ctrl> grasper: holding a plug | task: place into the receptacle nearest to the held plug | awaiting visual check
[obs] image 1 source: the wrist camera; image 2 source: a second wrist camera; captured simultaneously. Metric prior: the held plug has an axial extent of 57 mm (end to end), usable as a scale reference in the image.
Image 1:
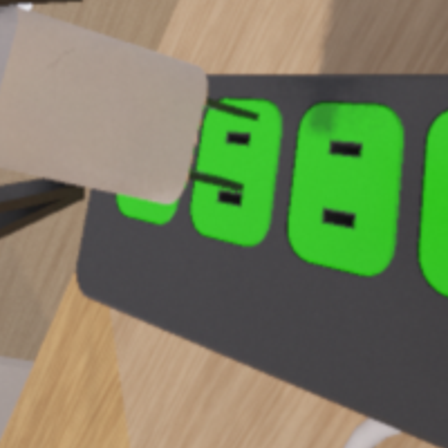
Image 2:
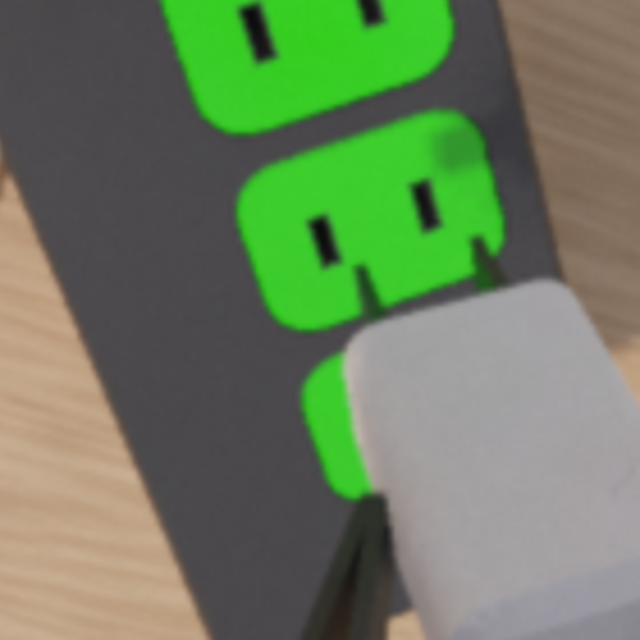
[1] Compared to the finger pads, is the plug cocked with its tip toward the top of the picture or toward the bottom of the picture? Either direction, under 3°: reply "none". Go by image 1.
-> down

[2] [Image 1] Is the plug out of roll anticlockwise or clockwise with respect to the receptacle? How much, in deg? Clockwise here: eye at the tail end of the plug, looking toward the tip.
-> 7° clockwise

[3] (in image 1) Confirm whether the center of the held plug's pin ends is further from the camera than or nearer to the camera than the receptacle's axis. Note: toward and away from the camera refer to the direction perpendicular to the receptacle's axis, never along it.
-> further

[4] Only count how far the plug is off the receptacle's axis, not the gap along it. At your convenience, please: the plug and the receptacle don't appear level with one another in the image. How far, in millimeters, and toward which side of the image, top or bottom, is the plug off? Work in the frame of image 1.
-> Toward the top, 1.0 mm

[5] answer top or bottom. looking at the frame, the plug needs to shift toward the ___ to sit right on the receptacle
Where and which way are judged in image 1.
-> bottom

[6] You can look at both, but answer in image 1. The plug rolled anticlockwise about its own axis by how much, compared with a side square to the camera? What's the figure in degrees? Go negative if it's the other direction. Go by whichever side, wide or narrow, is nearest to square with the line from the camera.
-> 0
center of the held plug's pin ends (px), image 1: (240, 149)
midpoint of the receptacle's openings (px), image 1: (341, 182)
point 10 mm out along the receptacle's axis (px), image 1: (305, 173)
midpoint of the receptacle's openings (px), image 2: (375, 223)
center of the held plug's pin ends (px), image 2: (420, 271)
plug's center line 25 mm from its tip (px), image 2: (486, 415)
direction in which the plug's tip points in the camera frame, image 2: [-0.29, -0.42, 0.86]
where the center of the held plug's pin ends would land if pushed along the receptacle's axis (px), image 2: (376, 177)
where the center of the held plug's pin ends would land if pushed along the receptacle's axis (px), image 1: (317, 170)

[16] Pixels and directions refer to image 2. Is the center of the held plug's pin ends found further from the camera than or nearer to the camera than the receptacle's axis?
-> nearer

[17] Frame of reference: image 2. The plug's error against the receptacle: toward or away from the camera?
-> Toward
